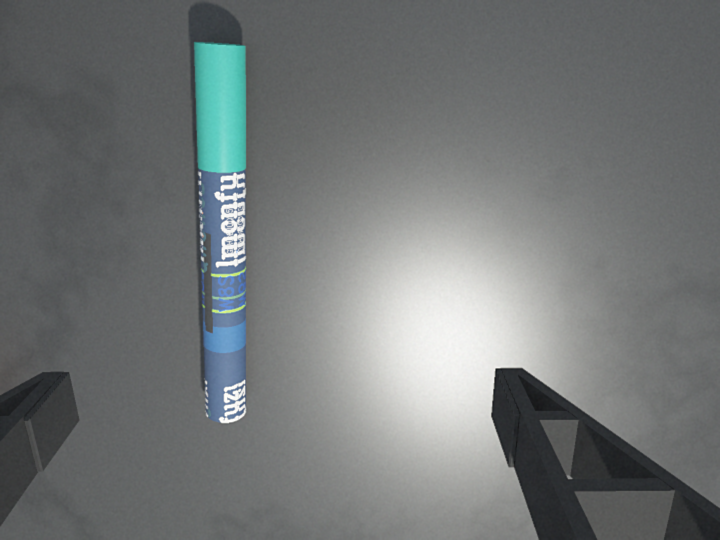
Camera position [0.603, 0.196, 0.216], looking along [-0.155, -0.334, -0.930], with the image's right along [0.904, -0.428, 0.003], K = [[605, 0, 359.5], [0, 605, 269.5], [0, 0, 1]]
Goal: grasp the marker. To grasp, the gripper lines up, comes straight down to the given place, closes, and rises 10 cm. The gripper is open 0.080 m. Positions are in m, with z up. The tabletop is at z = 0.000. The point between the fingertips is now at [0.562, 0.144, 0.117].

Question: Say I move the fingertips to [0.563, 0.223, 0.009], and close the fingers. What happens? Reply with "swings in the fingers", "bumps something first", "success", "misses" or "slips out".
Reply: misses

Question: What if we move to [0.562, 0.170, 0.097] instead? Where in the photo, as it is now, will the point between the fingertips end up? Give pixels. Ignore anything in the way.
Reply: [235, 244]

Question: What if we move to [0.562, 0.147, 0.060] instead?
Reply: [301, 269]

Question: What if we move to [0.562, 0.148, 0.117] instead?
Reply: [271, 374]

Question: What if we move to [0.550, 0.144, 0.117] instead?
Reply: [226, 418]

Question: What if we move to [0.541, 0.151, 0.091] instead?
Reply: [200, 340]

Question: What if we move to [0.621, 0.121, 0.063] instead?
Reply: [535, 269]

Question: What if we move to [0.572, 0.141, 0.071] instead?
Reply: [342, 288]
